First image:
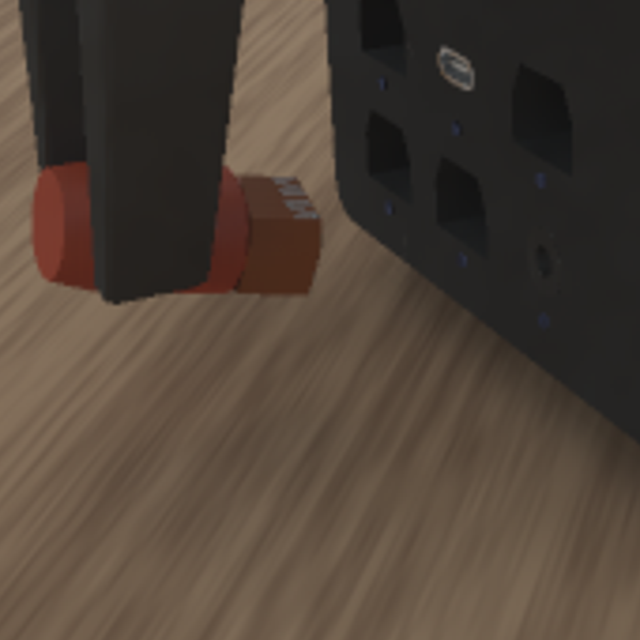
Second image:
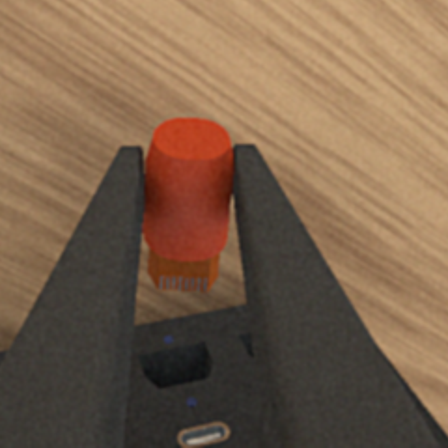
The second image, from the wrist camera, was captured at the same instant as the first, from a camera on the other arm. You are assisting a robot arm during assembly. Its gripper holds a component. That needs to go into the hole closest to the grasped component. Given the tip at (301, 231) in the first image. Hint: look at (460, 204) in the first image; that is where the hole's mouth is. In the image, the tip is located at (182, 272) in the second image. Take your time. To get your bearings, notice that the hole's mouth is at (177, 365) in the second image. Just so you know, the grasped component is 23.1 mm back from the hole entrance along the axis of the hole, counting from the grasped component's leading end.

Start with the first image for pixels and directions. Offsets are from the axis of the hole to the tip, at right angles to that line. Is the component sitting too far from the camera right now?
Yes
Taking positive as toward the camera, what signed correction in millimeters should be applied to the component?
+1.3 mm
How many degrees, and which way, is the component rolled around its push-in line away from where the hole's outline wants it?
15° clockwise.
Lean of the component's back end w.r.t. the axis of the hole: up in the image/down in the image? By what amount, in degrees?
12 degrees up
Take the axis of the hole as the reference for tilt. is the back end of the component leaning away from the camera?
no
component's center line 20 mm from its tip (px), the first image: (159, 227)
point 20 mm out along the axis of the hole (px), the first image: (327, 232)
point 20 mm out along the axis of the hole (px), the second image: (175, 285)
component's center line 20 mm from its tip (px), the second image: (187, 198)
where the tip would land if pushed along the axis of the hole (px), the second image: (185, 365)
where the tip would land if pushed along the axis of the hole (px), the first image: (455, 198)
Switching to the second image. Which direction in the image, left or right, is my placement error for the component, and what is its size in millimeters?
Right, 1.6 mm
